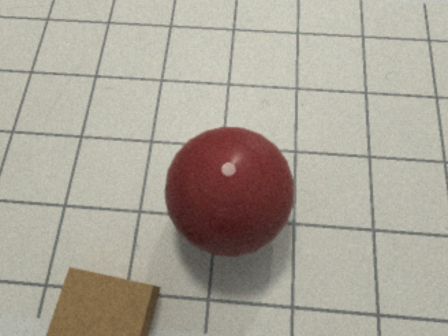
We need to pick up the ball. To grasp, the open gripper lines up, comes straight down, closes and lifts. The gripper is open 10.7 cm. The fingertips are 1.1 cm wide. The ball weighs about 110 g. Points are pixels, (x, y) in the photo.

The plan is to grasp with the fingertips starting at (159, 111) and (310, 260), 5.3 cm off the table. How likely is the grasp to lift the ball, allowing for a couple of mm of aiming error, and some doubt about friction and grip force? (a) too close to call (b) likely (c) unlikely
a
